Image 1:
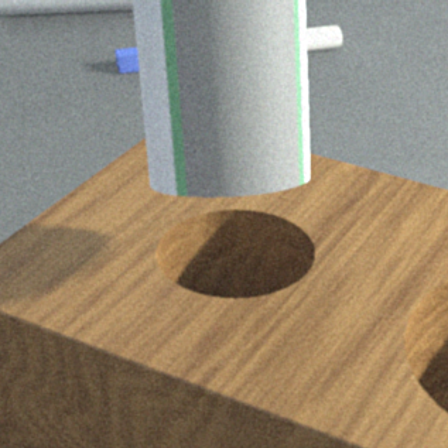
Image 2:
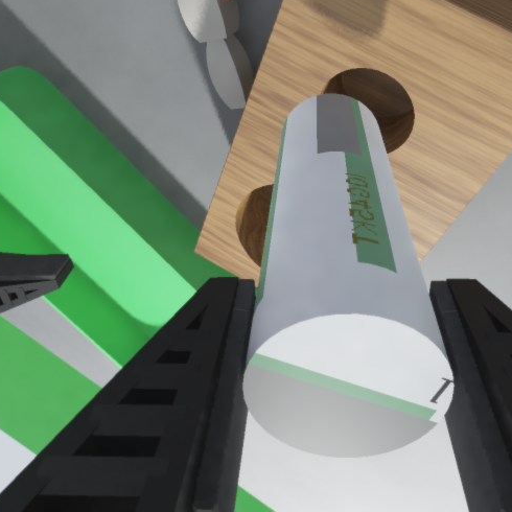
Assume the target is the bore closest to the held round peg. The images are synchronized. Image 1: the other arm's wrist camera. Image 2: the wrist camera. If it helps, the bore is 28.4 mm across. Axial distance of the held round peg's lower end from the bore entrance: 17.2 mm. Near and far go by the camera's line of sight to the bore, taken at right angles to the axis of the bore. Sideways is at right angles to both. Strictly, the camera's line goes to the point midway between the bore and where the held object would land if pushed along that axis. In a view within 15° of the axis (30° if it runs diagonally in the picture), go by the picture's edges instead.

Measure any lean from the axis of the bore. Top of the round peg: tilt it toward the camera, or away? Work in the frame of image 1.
Toward
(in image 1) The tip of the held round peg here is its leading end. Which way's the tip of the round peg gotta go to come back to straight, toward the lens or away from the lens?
Away
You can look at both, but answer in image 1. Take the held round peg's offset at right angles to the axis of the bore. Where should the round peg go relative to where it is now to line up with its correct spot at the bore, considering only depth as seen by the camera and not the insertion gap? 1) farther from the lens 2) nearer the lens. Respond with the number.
1
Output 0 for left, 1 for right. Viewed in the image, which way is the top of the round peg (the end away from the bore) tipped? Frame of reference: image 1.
0
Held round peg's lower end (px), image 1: [230, 179]
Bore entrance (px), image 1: [236, 251]
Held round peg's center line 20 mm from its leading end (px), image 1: [222, 50]
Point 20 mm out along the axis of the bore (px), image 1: [234, 149]
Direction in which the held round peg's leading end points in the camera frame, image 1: [0.04, 0.92, 0.39]
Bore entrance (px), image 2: [364, 114]
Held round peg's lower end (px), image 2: [330, 140]
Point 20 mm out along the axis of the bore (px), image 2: [347, 148]
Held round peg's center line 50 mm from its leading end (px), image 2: [339, 268]
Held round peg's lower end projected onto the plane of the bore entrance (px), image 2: [347, 111]
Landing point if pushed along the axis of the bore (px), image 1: [231, 267]
